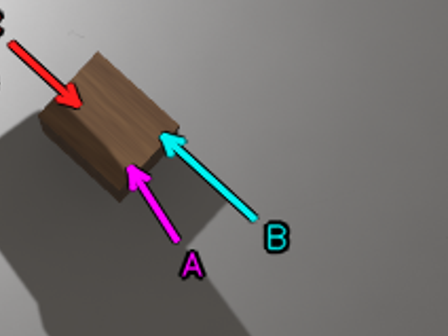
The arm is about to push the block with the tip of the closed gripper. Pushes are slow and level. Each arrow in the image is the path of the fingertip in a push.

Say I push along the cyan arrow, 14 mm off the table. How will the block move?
It slides, and turns counterclockwise by about 20° (seen from above).
